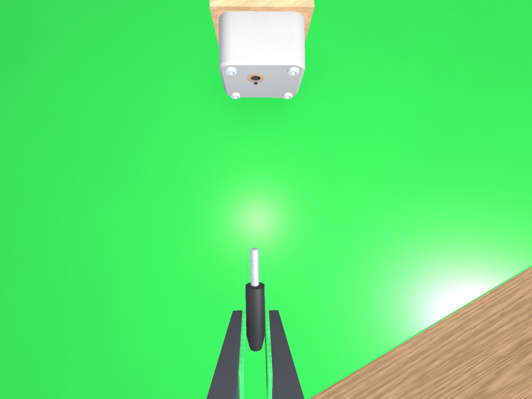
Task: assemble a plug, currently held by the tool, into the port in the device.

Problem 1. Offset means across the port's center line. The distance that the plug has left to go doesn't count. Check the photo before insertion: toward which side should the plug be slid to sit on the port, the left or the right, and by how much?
The right, 1.0 mm

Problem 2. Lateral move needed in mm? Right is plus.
1.0 mm

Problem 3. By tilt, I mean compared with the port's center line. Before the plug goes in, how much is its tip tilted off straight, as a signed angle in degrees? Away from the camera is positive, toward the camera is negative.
-11°

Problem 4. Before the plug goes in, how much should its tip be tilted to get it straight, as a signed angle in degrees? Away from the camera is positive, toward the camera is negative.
+11°

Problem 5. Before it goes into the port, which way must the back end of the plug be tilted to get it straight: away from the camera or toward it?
The back end must be tilted 11° toward the camera.
